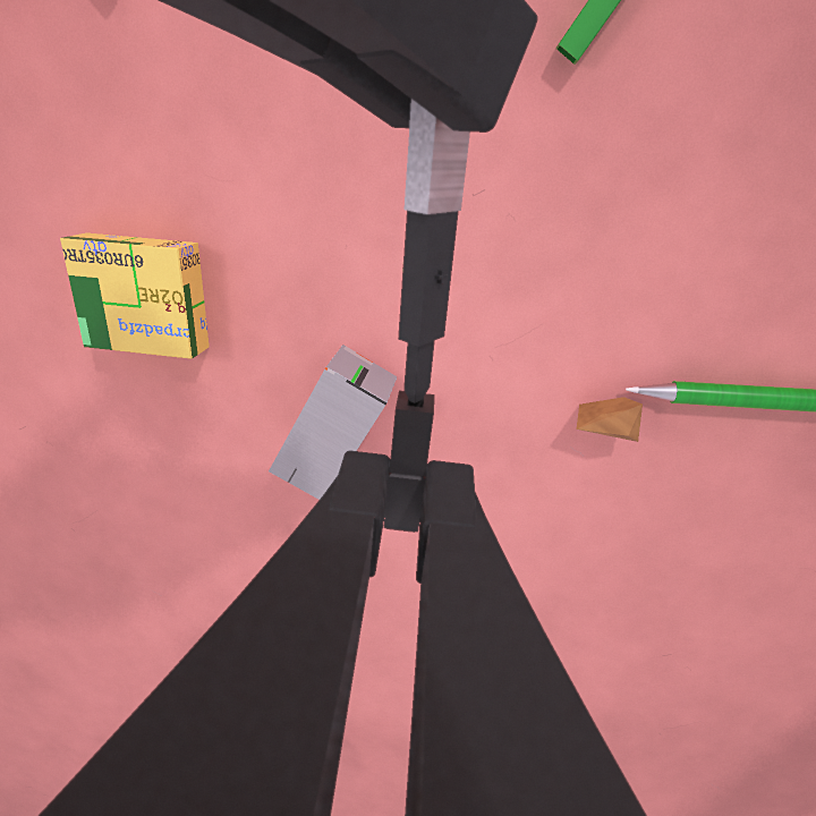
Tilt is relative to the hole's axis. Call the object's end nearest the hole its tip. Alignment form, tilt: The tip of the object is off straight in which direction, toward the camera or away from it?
The tip is off straight by 4° away from the camera.
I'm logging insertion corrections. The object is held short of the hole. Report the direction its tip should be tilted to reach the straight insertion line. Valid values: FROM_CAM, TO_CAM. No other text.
TO_CAM
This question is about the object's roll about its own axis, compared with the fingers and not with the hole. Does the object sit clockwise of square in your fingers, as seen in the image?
No
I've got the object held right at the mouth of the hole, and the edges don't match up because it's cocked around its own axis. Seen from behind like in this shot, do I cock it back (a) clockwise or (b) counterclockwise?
b
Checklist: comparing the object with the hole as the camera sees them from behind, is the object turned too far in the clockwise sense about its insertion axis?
Yes
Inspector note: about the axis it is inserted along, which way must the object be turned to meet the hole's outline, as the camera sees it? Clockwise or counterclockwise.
counterclockwise
